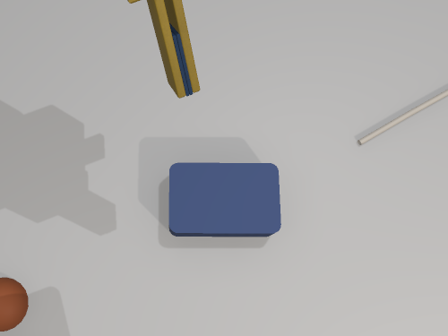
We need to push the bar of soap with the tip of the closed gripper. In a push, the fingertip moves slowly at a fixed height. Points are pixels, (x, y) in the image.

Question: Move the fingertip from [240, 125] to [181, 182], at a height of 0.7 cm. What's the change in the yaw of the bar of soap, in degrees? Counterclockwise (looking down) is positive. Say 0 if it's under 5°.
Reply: 21
